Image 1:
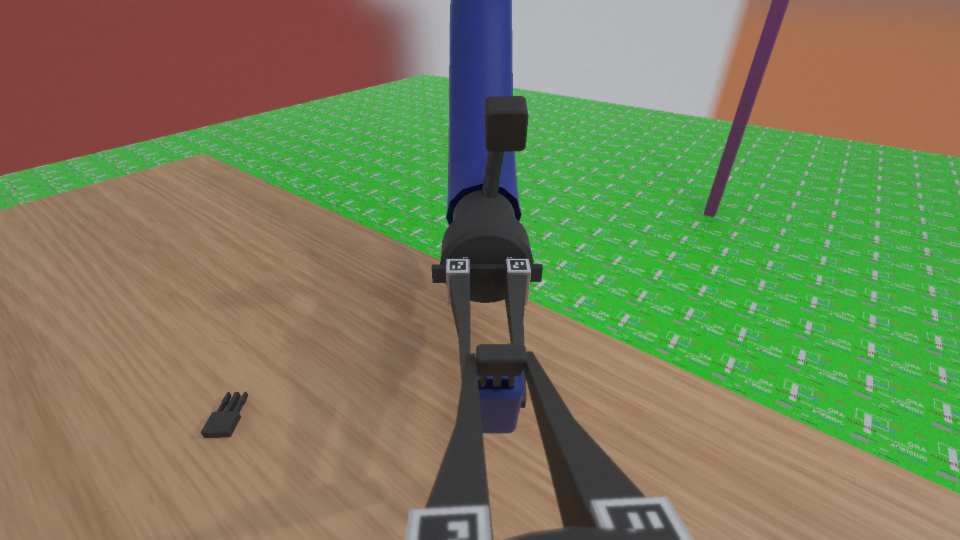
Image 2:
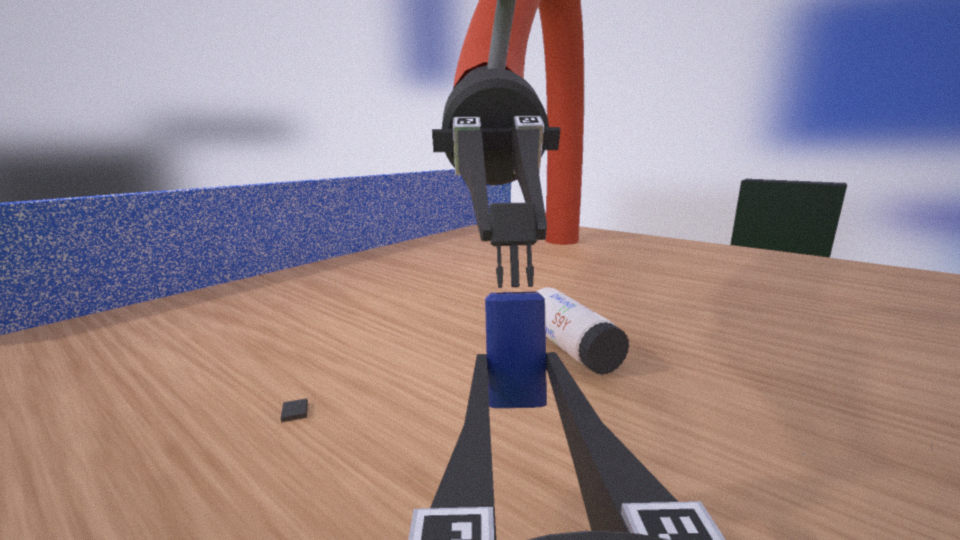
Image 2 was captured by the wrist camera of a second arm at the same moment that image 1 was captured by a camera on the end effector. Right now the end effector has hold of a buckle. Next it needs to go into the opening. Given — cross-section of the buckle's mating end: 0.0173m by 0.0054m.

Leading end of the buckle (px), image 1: (496, 381)
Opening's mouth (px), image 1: (495, 383)
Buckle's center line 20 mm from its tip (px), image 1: (498, 367)
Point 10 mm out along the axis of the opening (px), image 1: (496, 374)
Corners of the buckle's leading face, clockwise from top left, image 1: (480, 376), (511, 375), (512, 386), (480, 387)
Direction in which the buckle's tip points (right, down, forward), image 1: [-0.02, 0.54, 0.84]
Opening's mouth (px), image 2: (515, 292)
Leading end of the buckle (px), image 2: (515, 287)
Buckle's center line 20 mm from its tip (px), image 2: (513, 243)
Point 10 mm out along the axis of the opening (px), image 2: (515, 270)
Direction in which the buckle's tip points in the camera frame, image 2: [0.03, 1.00, -0.09]
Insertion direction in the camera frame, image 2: [0.03, 1.00, 0.05]
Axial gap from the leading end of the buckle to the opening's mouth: 2.5 mm
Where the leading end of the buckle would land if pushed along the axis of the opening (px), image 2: (515, 292)
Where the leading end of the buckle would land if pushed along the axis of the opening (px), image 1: (496, 383)

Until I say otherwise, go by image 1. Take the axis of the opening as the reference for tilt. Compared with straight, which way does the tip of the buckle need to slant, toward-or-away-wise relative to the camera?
Toward the camera

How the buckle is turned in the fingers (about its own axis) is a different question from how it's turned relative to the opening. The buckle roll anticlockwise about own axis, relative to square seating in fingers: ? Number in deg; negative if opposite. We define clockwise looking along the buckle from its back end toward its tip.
-1.1

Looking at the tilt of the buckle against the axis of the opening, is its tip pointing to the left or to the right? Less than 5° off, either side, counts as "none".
none

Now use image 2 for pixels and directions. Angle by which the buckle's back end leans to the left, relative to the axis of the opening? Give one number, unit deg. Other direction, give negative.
1.0
